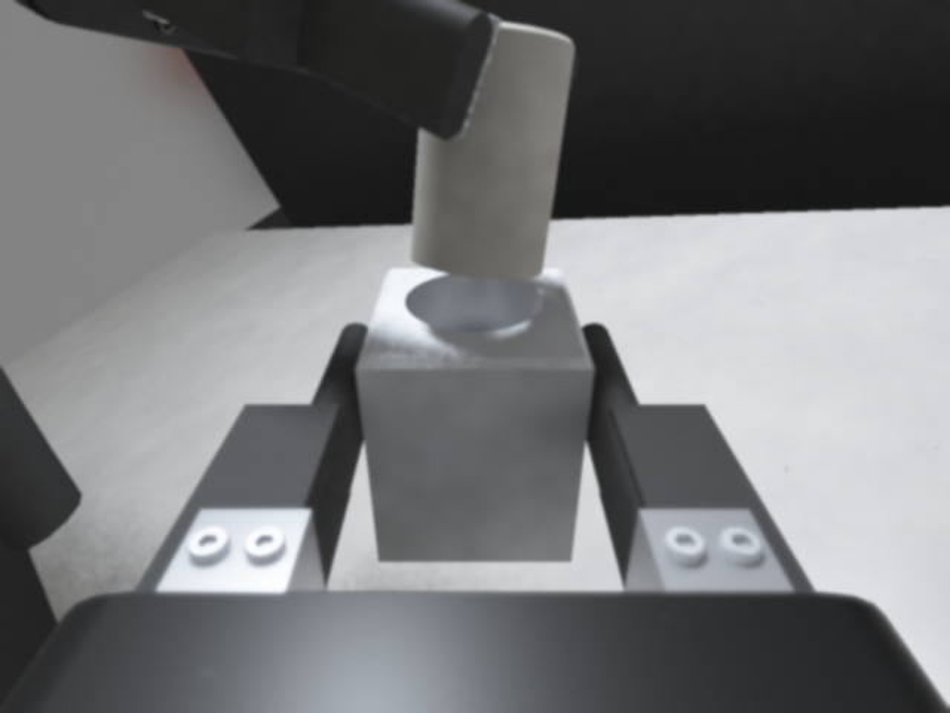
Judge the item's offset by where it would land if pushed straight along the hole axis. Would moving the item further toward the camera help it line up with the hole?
No

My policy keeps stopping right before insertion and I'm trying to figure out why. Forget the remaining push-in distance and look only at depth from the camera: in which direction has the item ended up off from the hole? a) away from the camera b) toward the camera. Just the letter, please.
b

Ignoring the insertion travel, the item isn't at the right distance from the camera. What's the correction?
Move it farther from the camera.

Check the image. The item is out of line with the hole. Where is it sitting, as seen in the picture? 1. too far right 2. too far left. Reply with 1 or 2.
1

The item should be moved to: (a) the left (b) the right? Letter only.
a

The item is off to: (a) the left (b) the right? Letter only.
b

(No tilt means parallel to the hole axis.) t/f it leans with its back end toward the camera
false

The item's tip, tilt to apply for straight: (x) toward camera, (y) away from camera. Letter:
y

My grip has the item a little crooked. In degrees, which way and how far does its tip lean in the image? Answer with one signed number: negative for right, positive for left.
6°

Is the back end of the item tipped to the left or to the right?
right
